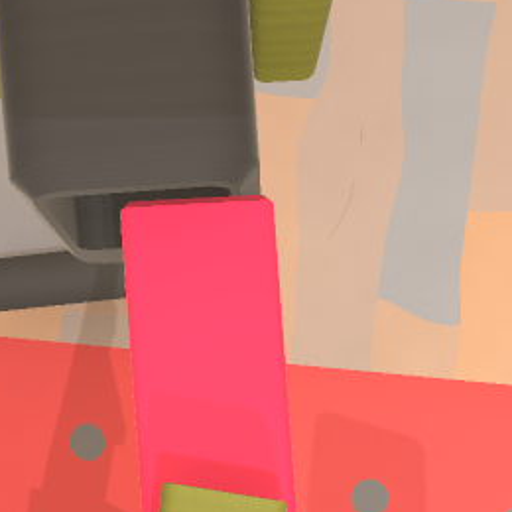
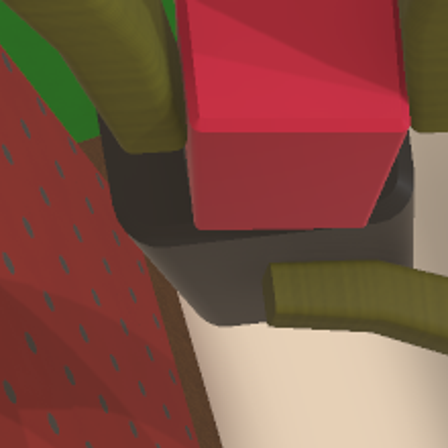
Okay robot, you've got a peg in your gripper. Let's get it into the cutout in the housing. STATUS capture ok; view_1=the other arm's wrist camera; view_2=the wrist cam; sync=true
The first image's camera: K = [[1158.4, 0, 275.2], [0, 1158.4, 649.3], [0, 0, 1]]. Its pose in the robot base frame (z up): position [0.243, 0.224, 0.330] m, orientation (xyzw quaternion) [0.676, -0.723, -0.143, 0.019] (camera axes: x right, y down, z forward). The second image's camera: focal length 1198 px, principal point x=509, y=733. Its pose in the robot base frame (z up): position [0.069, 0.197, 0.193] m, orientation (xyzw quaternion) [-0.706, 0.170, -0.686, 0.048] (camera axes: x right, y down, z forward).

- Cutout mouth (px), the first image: x=148, y=221
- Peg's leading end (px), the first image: x=198, y=236
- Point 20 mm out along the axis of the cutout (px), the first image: x=161, y=380
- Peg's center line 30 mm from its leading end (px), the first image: x=215, y=466
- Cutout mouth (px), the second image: x=279, y=128
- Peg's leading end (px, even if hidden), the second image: x=275, y=168
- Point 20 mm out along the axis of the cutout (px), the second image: x=263, y=77
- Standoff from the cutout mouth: 2 mm
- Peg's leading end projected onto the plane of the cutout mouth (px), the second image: x=277, y=172
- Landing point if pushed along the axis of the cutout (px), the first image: x=197, y=219

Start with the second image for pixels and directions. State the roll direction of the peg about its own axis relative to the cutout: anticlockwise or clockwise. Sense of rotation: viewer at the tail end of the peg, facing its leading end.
Clockwise

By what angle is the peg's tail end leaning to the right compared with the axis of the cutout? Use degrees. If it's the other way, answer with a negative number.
+9.0

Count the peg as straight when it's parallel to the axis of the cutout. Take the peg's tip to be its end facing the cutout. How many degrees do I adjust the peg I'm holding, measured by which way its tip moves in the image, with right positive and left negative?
9.0°

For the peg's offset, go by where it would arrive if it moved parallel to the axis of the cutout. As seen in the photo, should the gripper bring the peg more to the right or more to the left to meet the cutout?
It should bring it more to the right.

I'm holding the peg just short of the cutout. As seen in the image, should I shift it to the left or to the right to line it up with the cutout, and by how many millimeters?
To the right, 2 mm

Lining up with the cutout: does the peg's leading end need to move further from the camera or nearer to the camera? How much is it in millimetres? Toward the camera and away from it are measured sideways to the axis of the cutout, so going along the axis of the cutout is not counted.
Further, 6 mm

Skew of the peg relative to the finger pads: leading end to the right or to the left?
Left

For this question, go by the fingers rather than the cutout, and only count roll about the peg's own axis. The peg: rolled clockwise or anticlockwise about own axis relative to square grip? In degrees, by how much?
Clockwise, 0.6°
